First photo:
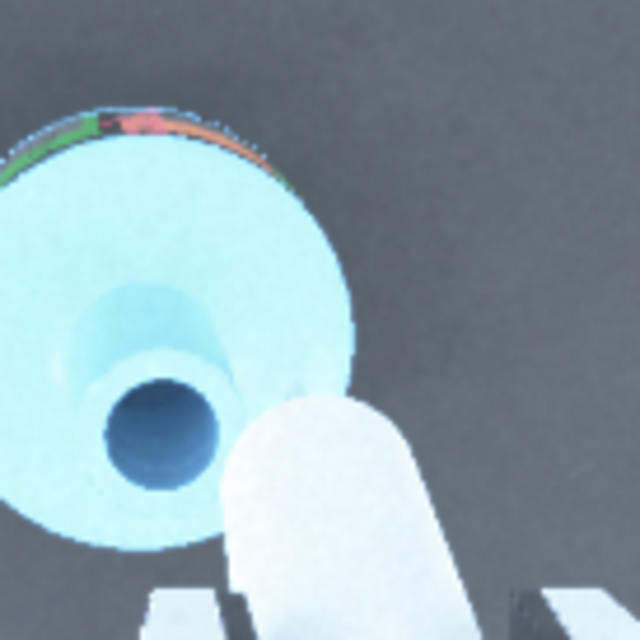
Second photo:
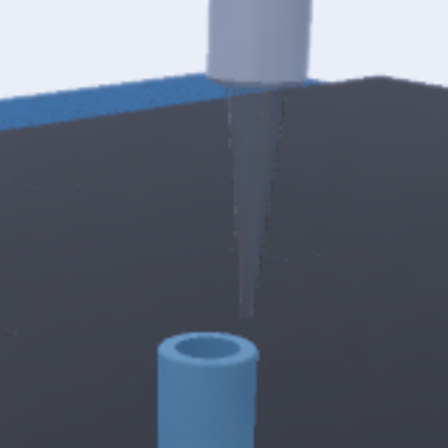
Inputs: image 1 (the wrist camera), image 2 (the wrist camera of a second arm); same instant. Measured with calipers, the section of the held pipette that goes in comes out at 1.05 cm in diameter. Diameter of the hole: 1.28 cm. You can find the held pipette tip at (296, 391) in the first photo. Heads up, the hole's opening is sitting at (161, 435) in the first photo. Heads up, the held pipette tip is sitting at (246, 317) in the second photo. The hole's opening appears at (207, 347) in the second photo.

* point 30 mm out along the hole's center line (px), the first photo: (177, 505)
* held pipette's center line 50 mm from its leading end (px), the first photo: (325, 513)
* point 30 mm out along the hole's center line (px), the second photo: (211, 191)
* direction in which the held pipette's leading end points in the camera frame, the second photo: [-0.02, 0.90, 0.43]
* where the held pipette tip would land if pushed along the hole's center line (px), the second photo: (244, 372)
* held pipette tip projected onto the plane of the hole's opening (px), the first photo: (286, 370)

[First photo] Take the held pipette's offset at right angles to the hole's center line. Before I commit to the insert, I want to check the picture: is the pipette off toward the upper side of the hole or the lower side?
It's off toward the upper side in the picture.

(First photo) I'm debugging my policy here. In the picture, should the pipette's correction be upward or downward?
Downward

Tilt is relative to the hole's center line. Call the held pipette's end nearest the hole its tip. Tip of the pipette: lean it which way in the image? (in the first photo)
Left

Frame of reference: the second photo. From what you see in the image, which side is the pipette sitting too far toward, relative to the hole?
The right

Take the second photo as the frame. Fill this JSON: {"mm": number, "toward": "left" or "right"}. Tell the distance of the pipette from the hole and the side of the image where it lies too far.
{"mm": 7, "toward": "right"}
